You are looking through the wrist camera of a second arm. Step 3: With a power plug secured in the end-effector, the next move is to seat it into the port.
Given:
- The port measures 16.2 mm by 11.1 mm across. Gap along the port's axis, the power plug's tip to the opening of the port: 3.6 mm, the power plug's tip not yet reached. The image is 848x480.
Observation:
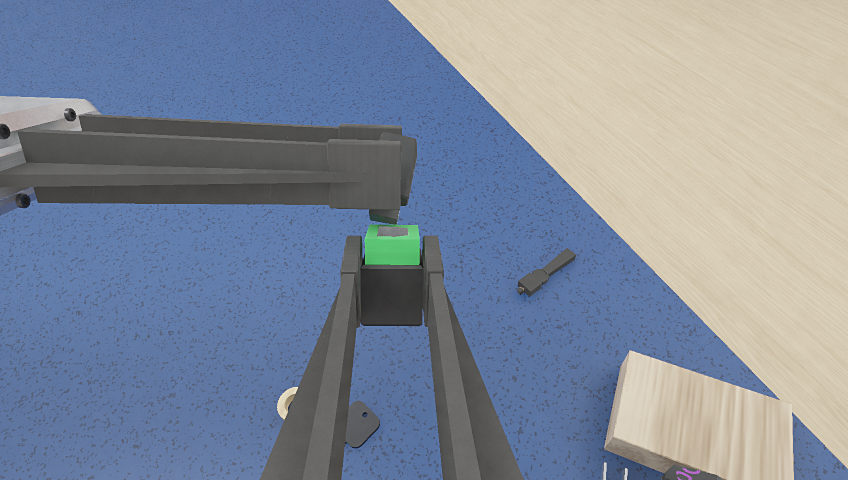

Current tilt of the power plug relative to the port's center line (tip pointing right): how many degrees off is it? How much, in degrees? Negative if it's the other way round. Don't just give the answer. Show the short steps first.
Tip at [383, 219]
10 mm back along its center line: [388, 193]
If it were straight, that would be at [383, 193]
The difference has a component of 5.2 px right
At about 2.72 px/mm, that's 5.2 / 2.72 = 1.9 mm
Its back end leans asin(1.9 / 10) = 11° that way, so its tip points left
Answer: -11
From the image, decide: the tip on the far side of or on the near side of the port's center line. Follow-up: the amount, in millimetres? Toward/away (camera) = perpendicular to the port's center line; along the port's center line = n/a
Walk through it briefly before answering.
Tip at [383, 219], port at [393, 231]
Gap along the axis ≈ 3.6 mm
Pushed straight in, it lands at [383, 229]
Its miss has a component of 2.2 px to the far side
Scale that way ≈ 0.6 px/mm
Offset = 2.2 / 0.6 = 3.7 mm
Answer: 3.7 mm to the far side
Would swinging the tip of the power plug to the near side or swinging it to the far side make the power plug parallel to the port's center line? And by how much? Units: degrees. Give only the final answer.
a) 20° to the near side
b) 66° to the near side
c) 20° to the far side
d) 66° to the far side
c
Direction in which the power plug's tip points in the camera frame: [-0.19, 0.97, -0.13]
